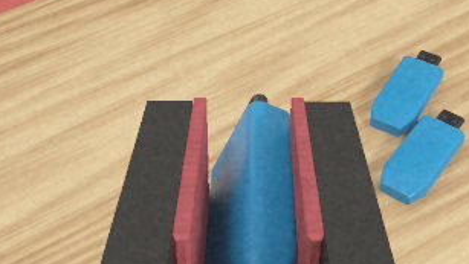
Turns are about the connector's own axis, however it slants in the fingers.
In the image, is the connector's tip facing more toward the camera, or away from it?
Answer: away

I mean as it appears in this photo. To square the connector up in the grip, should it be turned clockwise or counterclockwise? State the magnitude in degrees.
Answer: 24° counterclockwise

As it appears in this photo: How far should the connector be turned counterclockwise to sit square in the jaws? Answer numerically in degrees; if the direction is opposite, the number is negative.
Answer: 24

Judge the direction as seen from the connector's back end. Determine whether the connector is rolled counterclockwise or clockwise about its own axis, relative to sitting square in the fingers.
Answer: clockwise

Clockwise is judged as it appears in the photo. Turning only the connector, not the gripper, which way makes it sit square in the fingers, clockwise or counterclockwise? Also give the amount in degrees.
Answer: 24° counterclockwise
